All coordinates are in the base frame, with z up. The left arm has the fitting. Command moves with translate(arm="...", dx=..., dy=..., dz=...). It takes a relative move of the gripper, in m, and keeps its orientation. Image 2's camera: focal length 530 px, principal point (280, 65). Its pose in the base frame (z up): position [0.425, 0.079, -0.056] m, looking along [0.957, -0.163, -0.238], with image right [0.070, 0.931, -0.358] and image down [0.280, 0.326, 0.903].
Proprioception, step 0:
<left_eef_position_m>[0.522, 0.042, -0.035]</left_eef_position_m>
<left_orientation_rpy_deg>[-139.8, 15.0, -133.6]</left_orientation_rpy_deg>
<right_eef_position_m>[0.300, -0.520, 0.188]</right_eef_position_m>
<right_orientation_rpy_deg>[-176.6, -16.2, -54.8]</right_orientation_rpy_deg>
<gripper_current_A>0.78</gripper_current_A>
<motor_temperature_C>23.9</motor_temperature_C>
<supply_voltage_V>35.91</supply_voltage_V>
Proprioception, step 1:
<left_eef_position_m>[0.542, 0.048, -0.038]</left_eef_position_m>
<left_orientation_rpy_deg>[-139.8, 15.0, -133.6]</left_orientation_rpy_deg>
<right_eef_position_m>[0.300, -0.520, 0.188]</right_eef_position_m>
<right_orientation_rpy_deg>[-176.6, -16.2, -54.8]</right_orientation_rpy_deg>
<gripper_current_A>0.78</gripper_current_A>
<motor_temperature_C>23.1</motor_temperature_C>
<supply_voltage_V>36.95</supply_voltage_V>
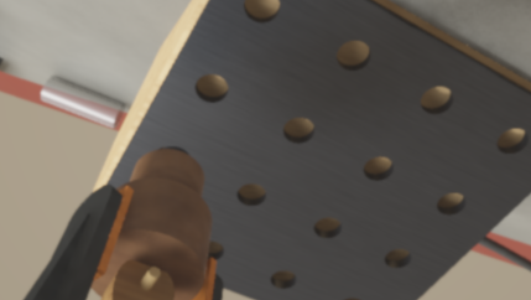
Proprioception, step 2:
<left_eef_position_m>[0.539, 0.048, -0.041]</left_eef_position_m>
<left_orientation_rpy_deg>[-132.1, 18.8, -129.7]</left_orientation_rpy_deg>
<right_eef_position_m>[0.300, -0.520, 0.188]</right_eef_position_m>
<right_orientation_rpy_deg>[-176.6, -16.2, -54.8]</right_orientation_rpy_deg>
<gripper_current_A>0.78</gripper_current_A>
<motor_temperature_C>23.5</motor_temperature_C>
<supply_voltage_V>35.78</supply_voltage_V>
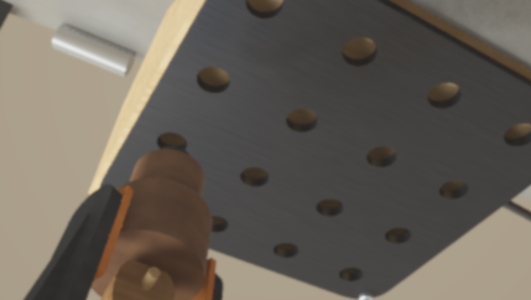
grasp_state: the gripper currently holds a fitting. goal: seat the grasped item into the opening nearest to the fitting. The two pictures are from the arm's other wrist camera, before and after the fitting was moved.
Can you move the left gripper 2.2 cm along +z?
translate(arm="left", dx=0.000, dy=0.000, dz=0.022)
